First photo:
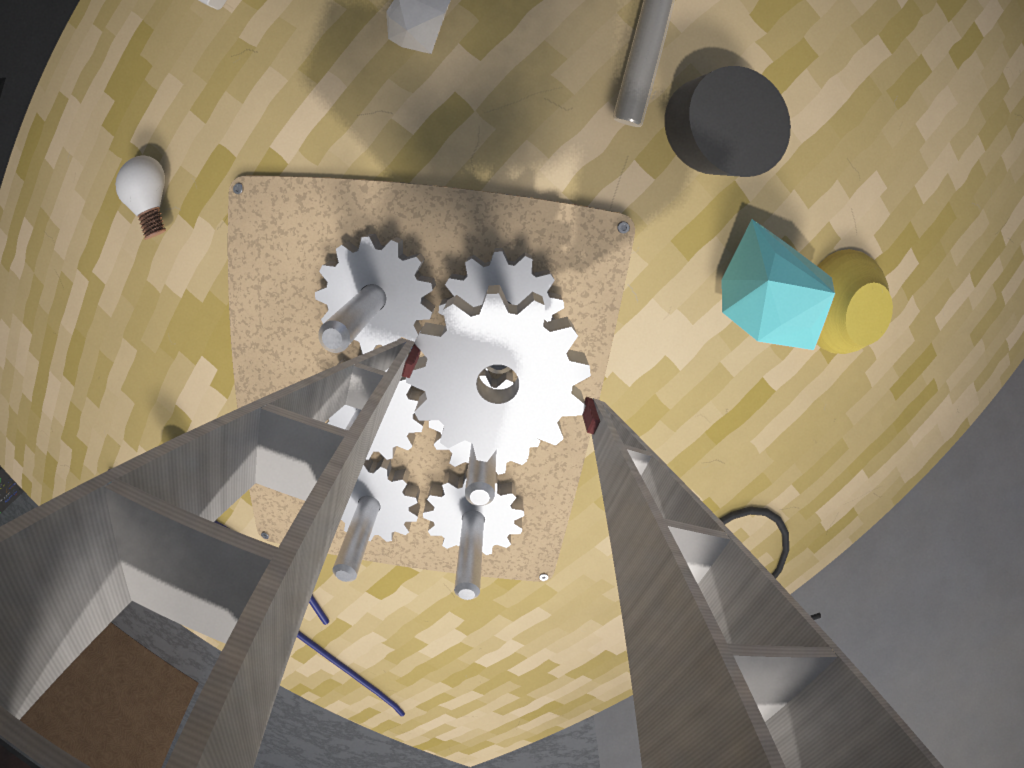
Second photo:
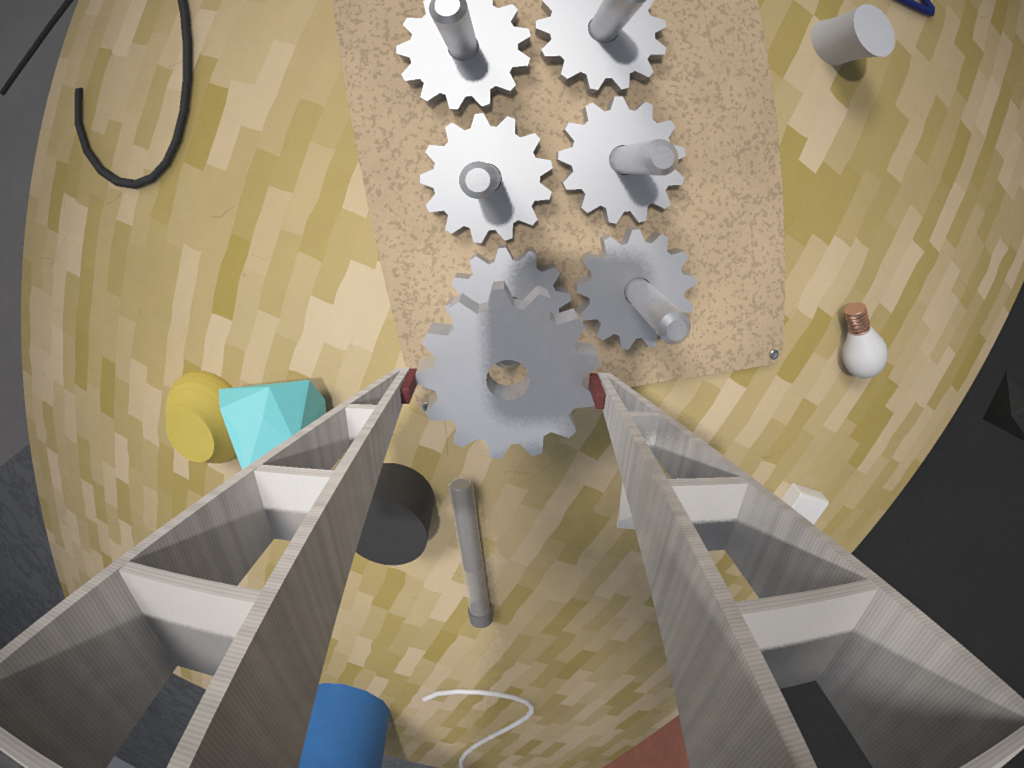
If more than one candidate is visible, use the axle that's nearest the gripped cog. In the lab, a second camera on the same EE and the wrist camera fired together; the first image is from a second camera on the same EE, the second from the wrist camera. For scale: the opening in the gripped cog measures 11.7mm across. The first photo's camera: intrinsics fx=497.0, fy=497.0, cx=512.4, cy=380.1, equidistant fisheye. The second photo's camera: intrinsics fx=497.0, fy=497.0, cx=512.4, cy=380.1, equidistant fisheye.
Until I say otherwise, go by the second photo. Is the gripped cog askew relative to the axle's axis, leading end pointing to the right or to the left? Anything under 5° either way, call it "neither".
neither
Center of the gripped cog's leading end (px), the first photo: (498, 370)
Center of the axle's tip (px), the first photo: (498, 359)
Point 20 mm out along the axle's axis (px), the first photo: (497, 387)
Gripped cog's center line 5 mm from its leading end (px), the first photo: (498, 377)
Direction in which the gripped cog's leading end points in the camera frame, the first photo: [0.00, -0.41, 0.91]
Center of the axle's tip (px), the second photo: (508, 354)
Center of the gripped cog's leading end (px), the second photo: (508, 366)
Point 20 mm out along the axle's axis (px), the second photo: (508, 382)
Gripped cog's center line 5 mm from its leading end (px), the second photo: (508, 373)
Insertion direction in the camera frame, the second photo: [-0.01, -0.41, 0.91]
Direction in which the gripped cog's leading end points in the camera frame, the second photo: [-0.01, -0.40, 0.92]
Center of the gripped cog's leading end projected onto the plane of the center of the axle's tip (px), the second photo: (508, 355)
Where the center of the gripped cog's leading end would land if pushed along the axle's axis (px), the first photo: (499, 359)
